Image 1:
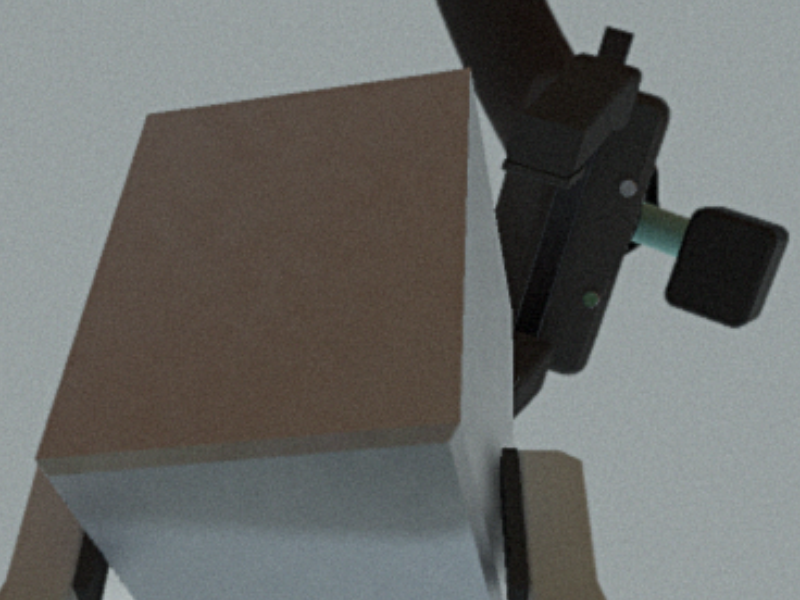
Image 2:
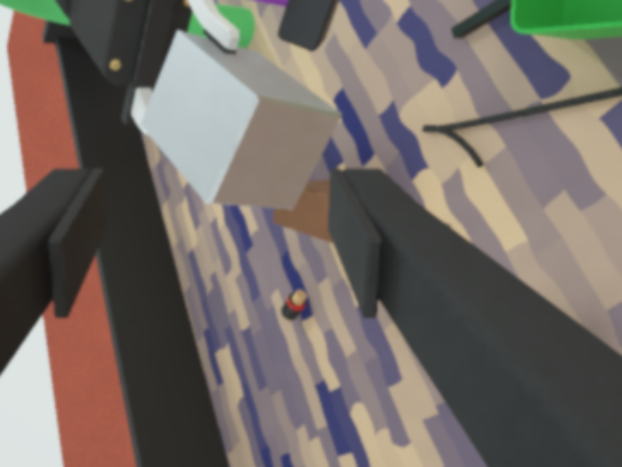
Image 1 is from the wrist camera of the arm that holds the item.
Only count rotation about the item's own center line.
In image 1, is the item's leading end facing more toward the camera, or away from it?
Away
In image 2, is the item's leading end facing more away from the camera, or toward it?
Toward
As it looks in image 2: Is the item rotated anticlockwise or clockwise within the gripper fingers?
Clockwise
